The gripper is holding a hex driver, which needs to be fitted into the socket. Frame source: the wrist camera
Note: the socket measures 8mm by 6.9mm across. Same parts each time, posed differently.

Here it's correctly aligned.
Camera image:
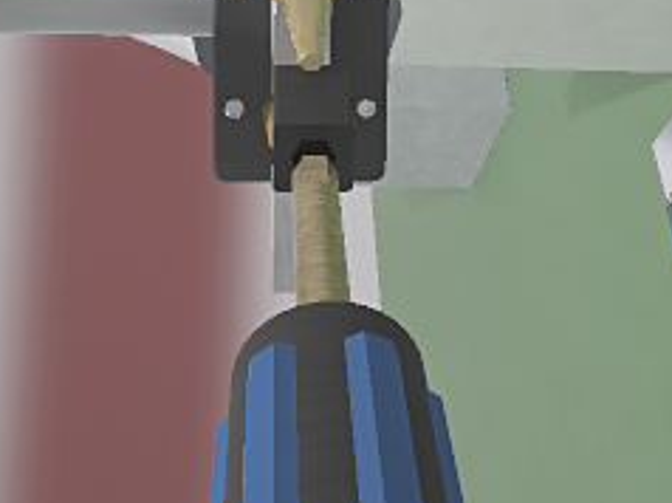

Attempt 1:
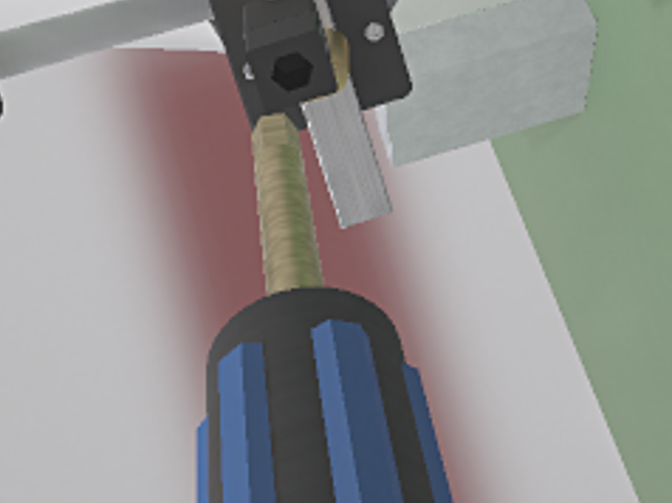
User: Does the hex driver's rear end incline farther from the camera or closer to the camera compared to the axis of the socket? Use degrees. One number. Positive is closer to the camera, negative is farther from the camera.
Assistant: -6

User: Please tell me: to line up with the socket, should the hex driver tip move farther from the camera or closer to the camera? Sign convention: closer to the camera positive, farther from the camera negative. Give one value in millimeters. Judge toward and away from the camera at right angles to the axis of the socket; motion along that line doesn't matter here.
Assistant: 1.8
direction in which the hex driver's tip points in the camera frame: [-0.14, -0.43, 0.89]
